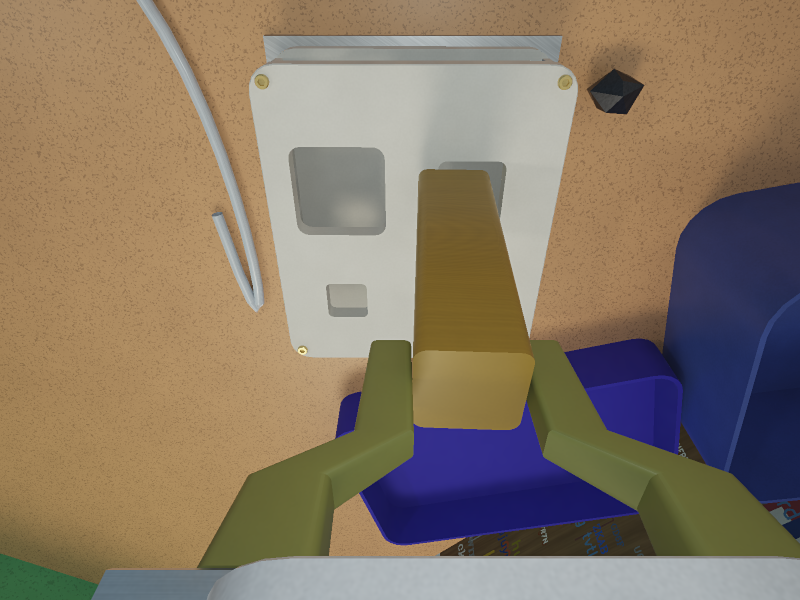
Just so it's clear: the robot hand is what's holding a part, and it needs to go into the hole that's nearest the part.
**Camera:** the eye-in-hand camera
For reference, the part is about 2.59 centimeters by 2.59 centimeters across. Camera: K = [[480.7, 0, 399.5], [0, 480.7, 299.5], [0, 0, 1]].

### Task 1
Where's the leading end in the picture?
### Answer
(452, 202)
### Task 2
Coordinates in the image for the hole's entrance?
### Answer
(470, 194)
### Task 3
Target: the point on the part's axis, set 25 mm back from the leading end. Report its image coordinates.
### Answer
(455, 236)
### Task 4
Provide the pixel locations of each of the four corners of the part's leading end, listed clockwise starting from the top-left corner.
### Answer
(418, 168), (490, 170), (482, 232), (417, 231)
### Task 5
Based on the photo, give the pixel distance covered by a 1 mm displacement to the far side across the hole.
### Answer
2.4
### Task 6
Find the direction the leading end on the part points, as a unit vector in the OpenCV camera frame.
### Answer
[0.04, -0.62, 0.79]
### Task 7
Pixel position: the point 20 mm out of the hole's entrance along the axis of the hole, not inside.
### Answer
(476, 215)
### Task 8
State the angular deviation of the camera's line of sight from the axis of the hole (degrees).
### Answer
24°
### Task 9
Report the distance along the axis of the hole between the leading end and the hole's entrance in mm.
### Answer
9 mm
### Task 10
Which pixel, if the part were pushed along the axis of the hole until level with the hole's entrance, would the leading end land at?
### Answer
(450, 193)
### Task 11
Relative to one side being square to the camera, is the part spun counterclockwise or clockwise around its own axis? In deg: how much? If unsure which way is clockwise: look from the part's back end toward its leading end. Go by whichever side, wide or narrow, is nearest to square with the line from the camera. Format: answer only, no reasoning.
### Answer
clockwise, 8°
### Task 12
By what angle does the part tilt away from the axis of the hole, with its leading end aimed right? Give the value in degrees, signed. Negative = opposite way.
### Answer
3
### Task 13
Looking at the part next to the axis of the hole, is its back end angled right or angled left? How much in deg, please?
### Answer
left, 3°
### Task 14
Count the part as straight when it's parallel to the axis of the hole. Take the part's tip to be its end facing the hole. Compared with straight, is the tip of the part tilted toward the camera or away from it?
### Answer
The tip is tilted 3° toward the camera.
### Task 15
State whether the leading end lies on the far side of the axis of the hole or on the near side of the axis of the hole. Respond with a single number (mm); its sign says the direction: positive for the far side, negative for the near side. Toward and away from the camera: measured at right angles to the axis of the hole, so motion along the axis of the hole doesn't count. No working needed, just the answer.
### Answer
-3
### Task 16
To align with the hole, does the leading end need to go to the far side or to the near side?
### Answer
far side
